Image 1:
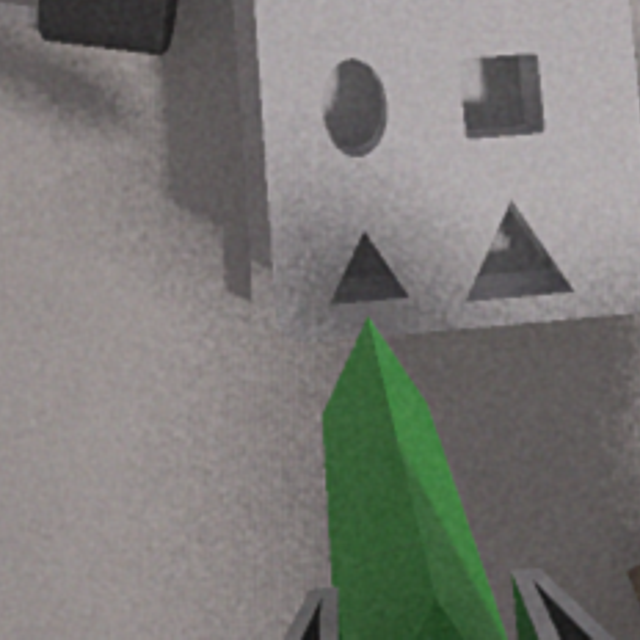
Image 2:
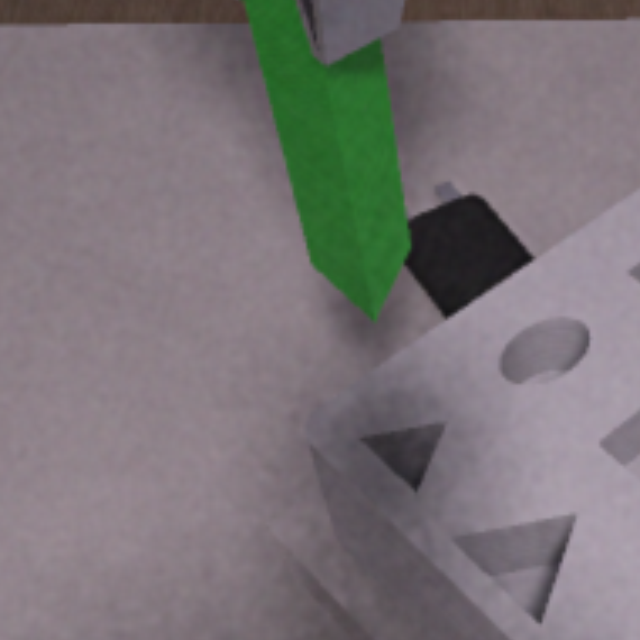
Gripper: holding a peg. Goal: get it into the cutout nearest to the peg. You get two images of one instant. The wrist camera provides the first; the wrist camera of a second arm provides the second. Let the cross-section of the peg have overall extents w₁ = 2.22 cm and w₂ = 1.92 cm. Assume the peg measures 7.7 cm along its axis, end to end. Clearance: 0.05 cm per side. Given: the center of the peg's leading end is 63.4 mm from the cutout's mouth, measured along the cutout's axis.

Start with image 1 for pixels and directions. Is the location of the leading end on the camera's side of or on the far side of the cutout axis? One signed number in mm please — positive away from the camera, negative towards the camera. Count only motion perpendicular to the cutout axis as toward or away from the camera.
1.1
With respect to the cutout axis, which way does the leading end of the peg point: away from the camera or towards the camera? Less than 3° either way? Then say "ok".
ok
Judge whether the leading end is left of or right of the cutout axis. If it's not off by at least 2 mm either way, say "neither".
left
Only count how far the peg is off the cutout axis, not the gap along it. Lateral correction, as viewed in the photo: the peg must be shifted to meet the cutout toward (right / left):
Right
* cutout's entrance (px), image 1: (367, 277)
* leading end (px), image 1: (372, 377)
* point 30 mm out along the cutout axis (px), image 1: (374, 313)
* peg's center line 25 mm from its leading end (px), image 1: (386, 444)
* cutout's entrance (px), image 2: (407, 450)
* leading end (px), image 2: (365, 277)
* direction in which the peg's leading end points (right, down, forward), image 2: [0.01, 0.53, 0.85]
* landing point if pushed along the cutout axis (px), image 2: (396, 446)
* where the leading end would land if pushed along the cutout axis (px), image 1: (358, 283)
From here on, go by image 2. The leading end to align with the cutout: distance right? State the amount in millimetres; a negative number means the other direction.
2.7
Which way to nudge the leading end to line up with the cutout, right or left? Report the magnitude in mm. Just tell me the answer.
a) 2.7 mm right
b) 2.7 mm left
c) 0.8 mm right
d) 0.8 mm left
a
